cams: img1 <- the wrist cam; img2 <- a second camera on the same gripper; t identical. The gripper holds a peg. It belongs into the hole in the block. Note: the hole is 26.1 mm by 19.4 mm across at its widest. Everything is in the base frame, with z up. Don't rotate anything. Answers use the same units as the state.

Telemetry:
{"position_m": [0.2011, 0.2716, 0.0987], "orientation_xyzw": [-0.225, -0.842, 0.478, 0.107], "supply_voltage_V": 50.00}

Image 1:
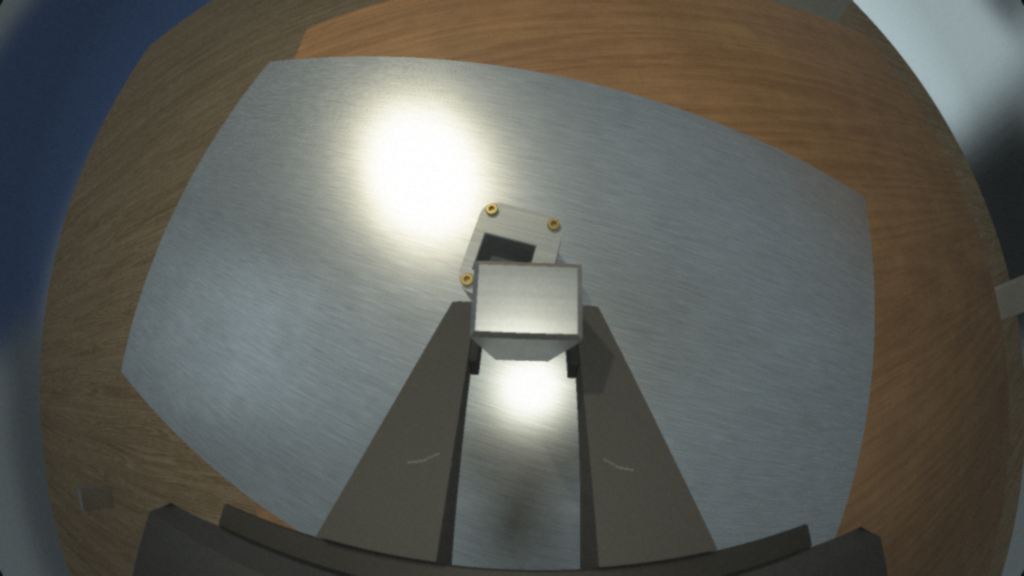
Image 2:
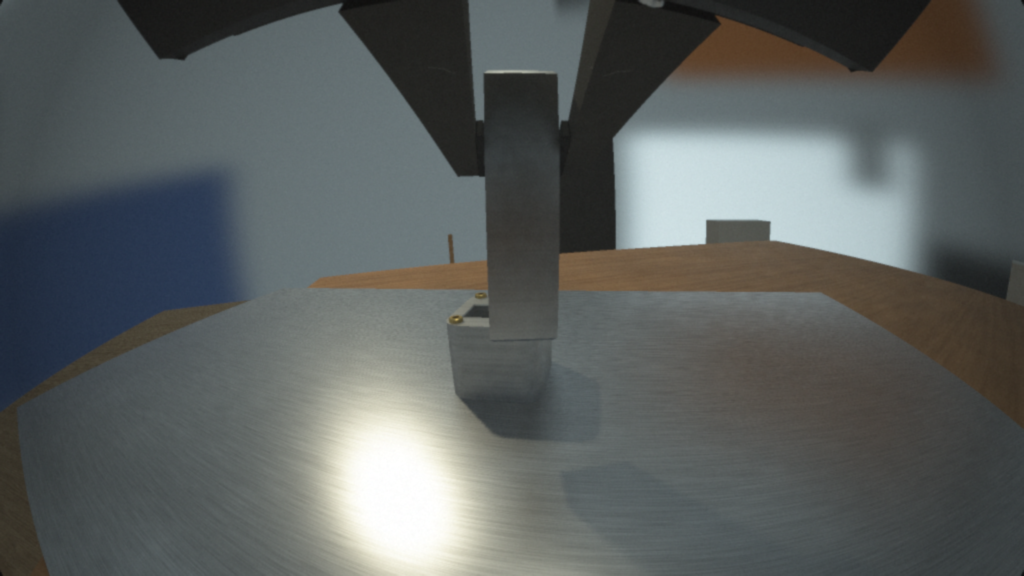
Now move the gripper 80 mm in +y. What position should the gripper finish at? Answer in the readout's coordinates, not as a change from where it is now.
[0.2011, 0.3516, 0.0987]
